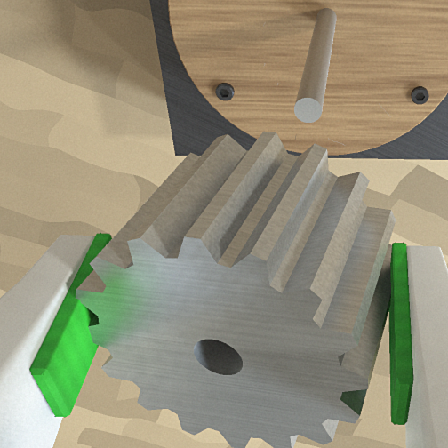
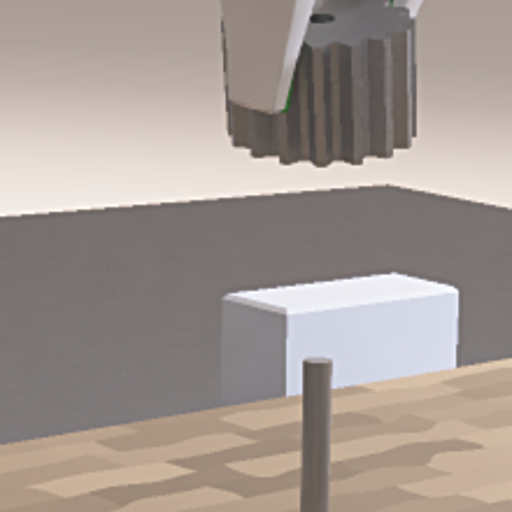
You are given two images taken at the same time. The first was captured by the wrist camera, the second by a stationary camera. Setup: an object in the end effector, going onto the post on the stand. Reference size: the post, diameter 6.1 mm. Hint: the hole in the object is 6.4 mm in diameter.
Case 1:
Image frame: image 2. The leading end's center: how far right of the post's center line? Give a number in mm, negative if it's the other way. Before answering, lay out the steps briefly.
Leading end at [322, 134], post at [317, 360]
Gap along the axis ≈ 45.5 mm
Pushed straight on, it lands at [317, 360]
Its miss has a component of 0.1 px right
Scale that way ≈ 4.87 px/mm
Offset = 0.1 / 4.87 = 0.0 mm
=> 0.0
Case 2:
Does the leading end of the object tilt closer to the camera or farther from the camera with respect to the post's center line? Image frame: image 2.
Farther
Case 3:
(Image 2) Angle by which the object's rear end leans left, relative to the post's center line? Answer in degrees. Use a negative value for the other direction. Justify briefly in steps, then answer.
Leading end at [322, 134]
20 mm back along its center line: [319, 34]
If it were straight, that would be at [324, 30]
The difference has a component of 5.6 px left
At about 5.15 px/mm, that's 5.6 / 5.15 = 1.1 mm
Its rear end leans asin(1.1 / 20) = 3° that way, so its leading end points right
=> 3
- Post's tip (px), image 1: [307, 110]
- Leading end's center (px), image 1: [282, 238]
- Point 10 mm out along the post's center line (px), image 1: [303, 131]
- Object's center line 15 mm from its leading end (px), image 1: [244, 309]
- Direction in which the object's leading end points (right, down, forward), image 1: [0.21, -0.53, 0.82]
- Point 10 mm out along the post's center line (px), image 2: [318, 311]
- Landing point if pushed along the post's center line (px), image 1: [308, 110]
